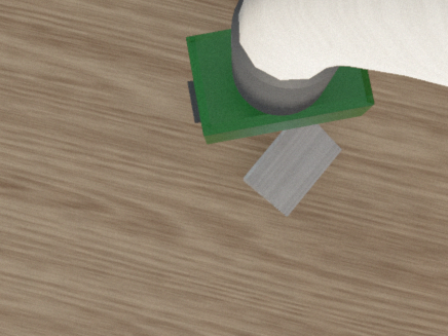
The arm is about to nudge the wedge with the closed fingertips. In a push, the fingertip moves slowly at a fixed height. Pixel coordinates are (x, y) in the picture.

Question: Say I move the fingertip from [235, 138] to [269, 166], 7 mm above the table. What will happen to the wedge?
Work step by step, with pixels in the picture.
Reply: In the picture, it goes mostly right.
The center of mass is at [287, 158].
The push's line passes below the center of mass.
Pushing right, below the center of mass, turns it counterclockwise.
Answer: It slides, and turns counterclockwise by about 30° (seen from above).
